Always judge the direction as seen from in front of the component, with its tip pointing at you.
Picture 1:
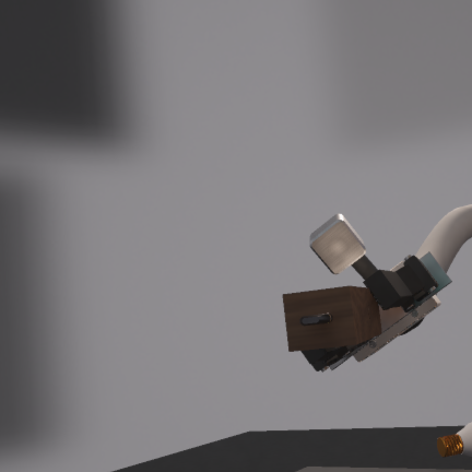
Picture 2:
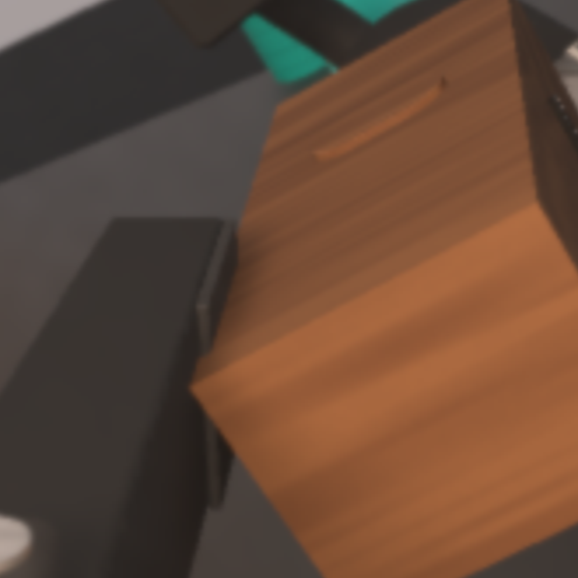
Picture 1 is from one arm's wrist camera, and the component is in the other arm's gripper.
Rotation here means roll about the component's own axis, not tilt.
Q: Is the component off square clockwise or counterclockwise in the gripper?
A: clockwise
